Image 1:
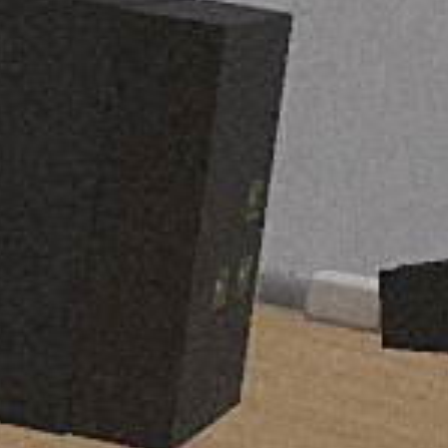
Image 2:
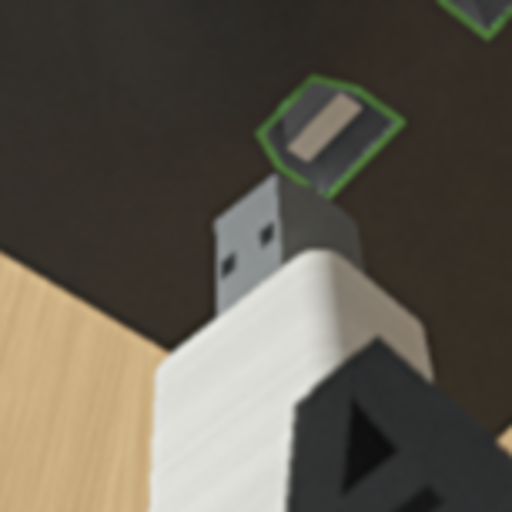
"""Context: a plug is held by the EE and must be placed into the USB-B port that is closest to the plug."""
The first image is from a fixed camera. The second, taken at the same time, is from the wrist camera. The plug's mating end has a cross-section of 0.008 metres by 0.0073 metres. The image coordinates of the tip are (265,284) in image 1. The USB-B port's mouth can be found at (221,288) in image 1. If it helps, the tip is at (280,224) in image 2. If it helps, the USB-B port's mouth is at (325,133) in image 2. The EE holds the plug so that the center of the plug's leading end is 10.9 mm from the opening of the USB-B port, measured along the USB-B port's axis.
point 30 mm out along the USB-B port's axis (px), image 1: (347,312)
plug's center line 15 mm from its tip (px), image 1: (328,297)
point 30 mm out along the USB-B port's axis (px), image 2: (381,424)
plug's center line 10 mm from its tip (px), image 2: (288,326)
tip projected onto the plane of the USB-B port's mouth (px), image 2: (269,137)
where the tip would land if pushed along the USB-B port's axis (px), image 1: (219,276)
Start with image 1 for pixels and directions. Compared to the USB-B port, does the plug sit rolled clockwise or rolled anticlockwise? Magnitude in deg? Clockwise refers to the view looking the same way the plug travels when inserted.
6° clockwise
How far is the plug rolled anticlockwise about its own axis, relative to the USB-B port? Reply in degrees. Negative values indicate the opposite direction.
-6
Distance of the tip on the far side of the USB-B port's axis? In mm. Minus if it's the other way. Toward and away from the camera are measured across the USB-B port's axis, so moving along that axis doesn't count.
-3.6
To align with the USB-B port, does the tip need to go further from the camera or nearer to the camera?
further
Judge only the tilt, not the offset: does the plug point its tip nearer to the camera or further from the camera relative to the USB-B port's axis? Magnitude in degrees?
3° further
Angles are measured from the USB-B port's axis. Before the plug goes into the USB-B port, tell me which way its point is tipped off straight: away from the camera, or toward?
Away
